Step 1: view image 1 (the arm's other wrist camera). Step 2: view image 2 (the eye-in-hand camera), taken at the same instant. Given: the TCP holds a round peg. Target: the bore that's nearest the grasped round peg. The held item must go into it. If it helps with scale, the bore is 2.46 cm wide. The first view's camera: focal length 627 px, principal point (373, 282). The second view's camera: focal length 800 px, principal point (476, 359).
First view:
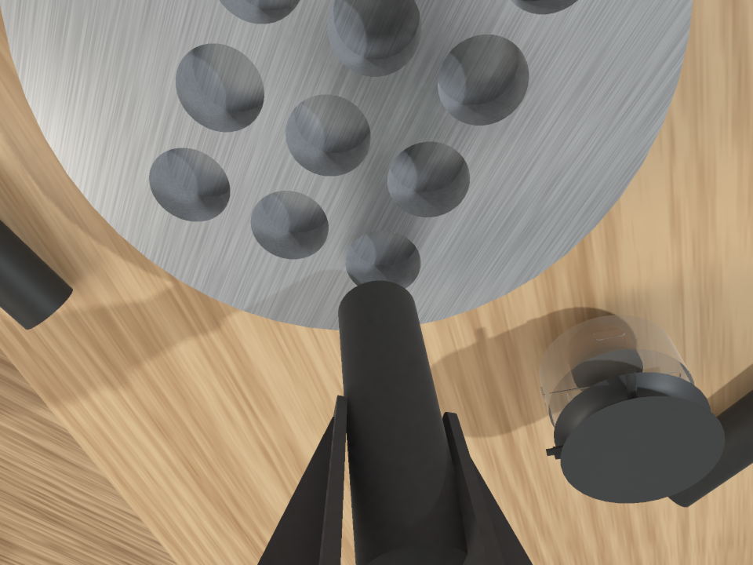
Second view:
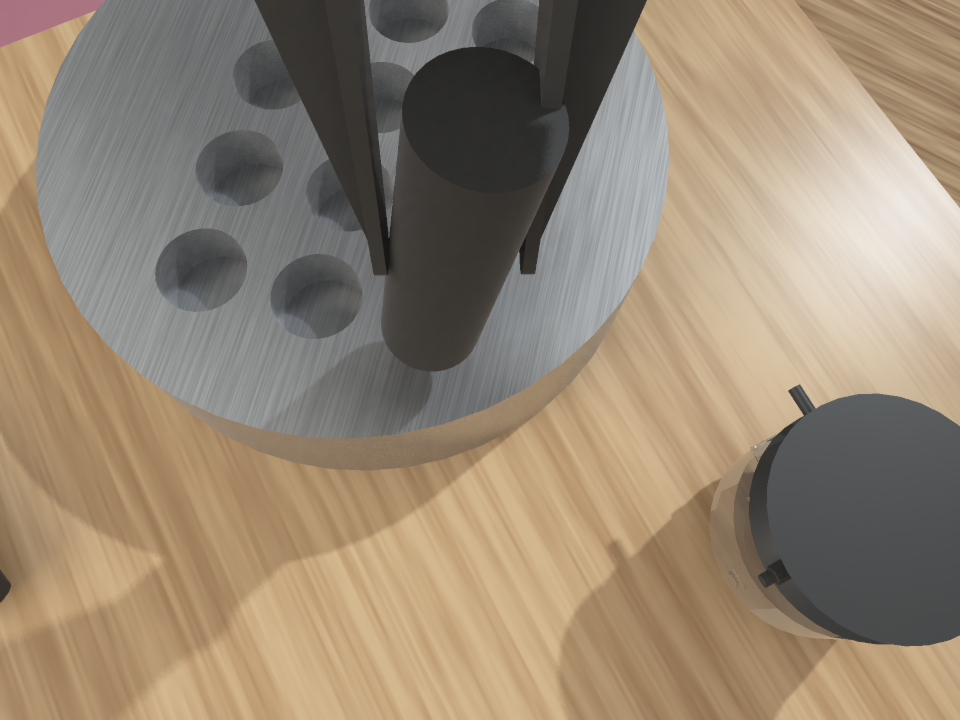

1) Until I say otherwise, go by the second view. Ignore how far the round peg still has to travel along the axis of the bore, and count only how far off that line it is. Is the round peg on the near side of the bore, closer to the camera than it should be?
Yes

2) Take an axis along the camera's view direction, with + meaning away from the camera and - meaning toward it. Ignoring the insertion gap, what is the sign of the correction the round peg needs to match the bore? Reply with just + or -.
+

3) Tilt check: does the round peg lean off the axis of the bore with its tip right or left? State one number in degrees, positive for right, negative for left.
-7

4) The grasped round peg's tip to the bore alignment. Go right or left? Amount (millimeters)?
1 mm right

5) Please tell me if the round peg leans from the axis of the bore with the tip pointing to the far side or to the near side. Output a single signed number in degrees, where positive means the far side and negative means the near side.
1
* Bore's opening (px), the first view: (383, 263)
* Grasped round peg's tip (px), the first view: (377, 312)
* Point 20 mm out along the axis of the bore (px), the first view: (381, 299)
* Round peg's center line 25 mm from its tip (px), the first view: (385, 368)
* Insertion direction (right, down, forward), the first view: [0.03, -0.56, 0.83]
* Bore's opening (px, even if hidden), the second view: (433, 322)
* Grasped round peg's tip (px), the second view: (430, 324)
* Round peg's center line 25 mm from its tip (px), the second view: (441, 283)
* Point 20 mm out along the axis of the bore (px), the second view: (431, 293)
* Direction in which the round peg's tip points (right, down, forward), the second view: [-0.15, 0.30, 0.94]
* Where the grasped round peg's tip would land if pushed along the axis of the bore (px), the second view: (432, 347)
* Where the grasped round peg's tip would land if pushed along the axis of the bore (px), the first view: (378, 280)
